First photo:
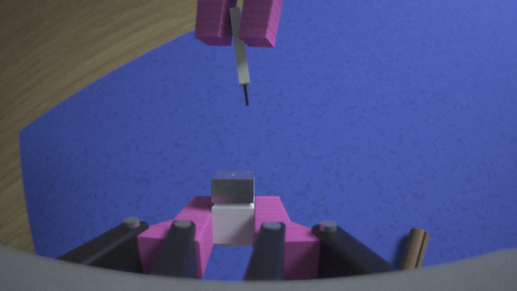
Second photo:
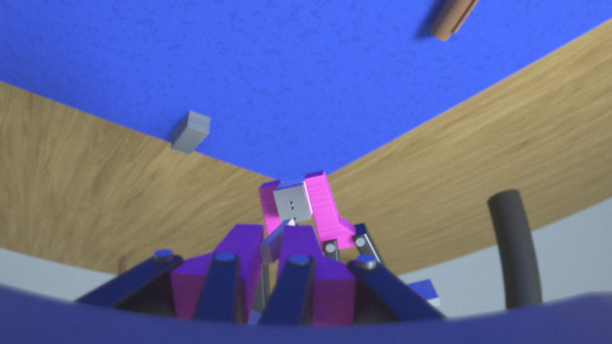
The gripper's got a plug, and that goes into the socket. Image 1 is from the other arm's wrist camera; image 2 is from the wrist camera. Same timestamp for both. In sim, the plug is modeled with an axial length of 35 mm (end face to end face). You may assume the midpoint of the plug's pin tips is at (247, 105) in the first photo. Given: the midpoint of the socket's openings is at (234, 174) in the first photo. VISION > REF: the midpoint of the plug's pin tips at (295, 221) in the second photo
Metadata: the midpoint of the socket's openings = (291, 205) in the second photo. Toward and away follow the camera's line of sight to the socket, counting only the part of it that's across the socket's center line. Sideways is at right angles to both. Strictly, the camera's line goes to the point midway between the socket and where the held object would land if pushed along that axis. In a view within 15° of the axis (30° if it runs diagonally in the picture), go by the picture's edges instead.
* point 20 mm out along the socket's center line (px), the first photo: (233, 116)
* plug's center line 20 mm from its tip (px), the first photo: (239, 48)
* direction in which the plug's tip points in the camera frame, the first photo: [0.14, 0.99, 0.05]
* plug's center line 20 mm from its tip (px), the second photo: (280, 238)
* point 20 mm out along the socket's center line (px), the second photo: (284, 217)
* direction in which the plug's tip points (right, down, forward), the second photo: [0.23, -0.16, 0.96]
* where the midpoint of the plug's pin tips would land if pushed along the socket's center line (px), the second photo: (302, 206)
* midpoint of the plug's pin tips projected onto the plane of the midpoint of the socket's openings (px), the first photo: (247, 175)
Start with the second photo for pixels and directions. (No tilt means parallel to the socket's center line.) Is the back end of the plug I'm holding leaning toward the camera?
No.
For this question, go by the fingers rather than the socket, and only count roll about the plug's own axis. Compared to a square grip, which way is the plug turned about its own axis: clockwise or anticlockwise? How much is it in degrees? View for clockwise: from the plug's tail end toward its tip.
Hard to tell from this view: somewhere between 1° clockwise and 30° anticlockwise. A closer look or another angle would help.
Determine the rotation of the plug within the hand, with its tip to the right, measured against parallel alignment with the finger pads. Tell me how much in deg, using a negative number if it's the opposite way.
+14
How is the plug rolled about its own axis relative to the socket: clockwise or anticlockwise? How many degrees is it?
Can't tell exactly from this view: somewhere between 10° clockwise and 22° anticlockwise. A closer look or another angle would help.
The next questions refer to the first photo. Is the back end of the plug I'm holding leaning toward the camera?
No.
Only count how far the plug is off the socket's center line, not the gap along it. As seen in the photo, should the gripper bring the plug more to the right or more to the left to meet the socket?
It should bring it more to the left.
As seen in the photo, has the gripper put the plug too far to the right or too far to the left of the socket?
It has put it too far to the right.
